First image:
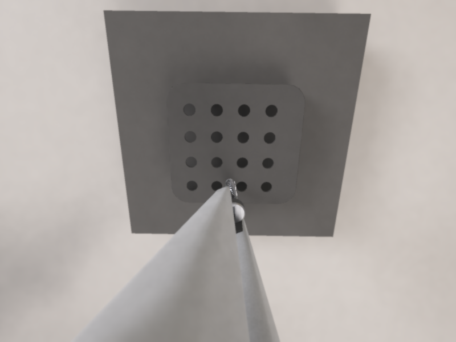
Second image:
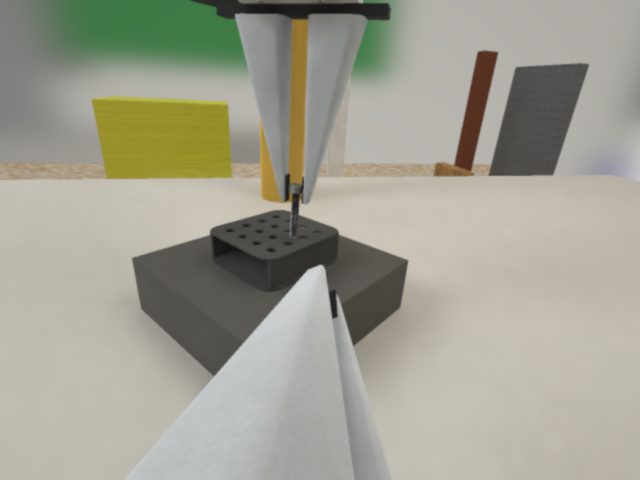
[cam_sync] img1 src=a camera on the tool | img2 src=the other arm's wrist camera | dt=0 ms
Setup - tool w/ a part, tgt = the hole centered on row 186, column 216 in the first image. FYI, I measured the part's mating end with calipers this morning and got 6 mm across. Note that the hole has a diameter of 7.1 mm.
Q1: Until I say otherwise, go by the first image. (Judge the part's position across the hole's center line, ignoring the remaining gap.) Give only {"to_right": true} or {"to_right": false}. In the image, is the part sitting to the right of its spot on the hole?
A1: {"to_right": true}
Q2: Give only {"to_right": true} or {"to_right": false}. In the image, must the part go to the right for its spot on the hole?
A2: {"to_right": false}
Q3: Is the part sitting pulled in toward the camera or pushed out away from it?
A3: Pulled in toward the camera, 3.7 mm.
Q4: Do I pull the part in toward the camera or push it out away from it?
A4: Push it out away from the camera, 3.7 mm.
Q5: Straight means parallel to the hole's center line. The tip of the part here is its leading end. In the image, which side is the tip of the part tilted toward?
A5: Left
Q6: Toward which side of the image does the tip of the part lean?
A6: Left
